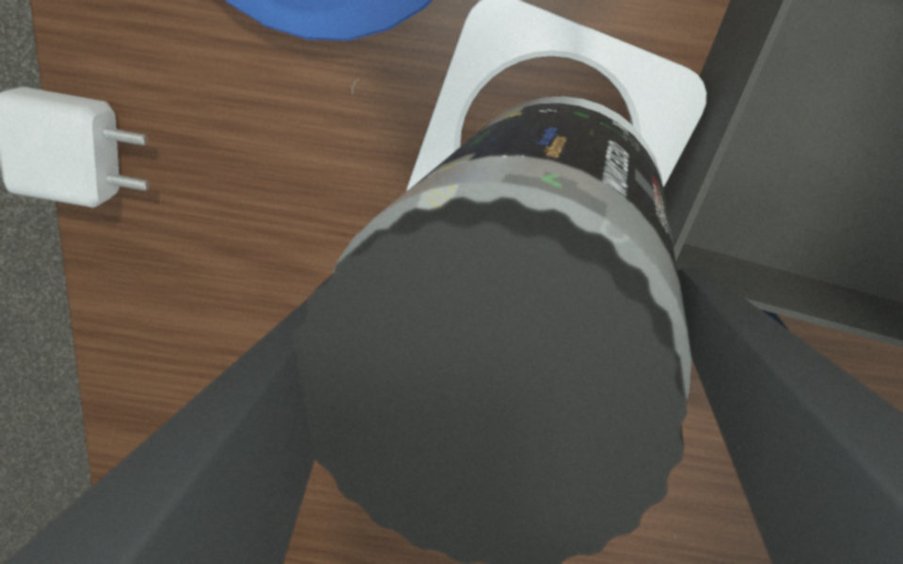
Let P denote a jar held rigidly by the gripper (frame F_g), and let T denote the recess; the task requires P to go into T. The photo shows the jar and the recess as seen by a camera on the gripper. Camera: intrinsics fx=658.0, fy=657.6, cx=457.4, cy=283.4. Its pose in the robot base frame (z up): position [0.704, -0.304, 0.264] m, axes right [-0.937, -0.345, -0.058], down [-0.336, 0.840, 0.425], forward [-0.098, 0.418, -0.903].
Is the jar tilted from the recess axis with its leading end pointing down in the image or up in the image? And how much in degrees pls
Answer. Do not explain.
2 degrees down
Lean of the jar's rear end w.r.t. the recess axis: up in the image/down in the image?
up
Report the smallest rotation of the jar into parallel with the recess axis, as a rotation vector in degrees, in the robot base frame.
[2, -10, 0]
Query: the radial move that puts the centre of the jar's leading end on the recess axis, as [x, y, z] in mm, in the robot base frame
[1.7, -4.0, 0.0]
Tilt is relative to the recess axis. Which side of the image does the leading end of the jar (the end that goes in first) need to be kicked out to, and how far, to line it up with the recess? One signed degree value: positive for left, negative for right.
10°
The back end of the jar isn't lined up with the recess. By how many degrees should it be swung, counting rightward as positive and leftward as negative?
+10°
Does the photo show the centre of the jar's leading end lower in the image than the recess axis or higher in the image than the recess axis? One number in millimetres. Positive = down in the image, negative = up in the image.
4
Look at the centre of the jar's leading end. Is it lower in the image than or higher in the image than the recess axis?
lower
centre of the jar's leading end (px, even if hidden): (556, 201)
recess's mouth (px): (546, 148)
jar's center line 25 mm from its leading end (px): (546, 226)
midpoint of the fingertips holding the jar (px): (511, 296)
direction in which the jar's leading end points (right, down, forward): [0.24, -0.38, 0.89]
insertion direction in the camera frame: [0.06, -0.43, 0.90]
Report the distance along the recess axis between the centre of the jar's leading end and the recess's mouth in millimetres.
Hard to tell when looking along the axis: probably 26 to 51 mm. A look from the side would settle it.
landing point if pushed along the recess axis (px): (546, 160)
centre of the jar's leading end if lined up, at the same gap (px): (556, 186)
